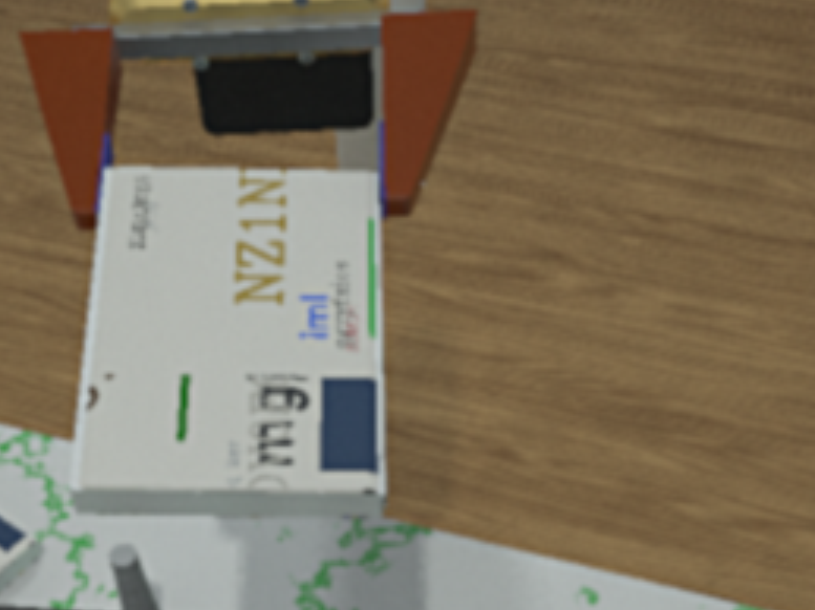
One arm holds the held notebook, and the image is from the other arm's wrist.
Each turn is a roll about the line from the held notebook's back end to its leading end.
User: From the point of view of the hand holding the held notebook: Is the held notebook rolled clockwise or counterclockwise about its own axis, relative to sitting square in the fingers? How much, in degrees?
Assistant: counterclockwise, 5°
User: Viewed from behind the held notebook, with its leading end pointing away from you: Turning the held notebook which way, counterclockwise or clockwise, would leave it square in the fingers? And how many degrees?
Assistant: clockwise, 5°
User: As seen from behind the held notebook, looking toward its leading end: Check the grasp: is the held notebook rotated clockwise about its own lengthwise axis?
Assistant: no
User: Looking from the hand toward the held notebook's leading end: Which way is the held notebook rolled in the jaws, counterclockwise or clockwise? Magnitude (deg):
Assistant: counterclockwise, 5°
